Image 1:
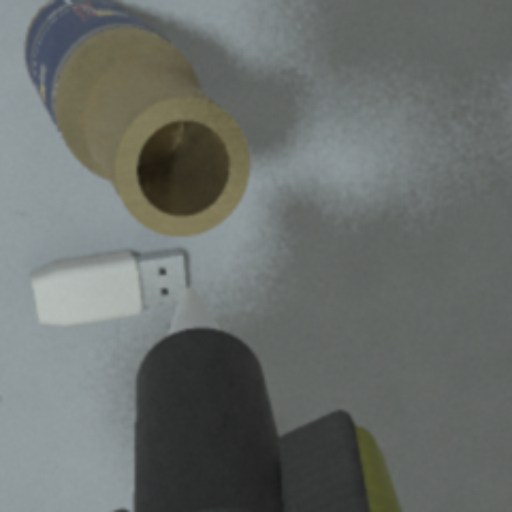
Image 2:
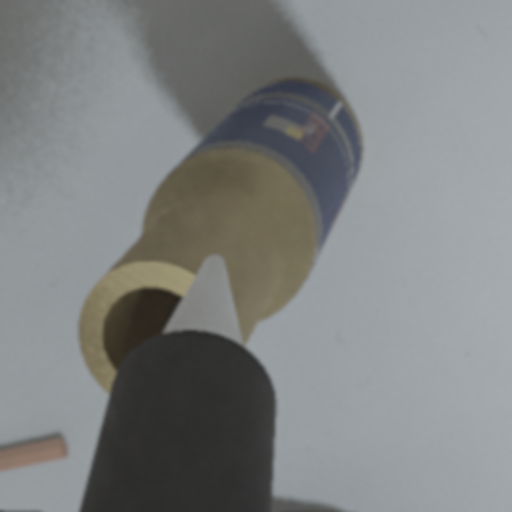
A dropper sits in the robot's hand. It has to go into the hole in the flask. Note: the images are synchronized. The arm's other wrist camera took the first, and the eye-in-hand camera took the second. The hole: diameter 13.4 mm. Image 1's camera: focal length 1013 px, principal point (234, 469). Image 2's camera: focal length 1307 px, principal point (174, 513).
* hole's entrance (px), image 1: (183, 169)
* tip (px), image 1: (189, 294)
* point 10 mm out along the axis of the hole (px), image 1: (200, 188)
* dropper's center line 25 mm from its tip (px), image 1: (198, 368)
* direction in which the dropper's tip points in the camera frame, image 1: [-0.08, -0.50, 0.86]
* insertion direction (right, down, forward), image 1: [-0.26, -0.50, 0.83]
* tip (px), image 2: (214, 264)
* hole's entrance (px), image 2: (155, 340)
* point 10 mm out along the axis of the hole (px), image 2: (133, 371)
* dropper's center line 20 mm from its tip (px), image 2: (201, 350)
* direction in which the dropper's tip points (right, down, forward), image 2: [0.09, -0.57, 0.82]
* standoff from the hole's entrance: 8 mm
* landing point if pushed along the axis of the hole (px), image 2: (229, 242)
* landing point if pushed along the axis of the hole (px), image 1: (177, 275)
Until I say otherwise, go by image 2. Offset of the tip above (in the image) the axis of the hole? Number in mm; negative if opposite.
13
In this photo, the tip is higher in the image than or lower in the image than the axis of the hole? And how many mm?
13 mm higher
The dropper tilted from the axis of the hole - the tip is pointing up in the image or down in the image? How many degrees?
6 degrees up
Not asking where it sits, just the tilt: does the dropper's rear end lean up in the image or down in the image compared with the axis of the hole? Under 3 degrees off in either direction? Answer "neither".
down
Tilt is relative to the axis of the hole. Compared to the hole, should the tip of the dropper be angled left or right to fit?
Right.
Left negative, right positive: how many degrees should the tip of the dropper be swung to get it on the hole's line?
9°
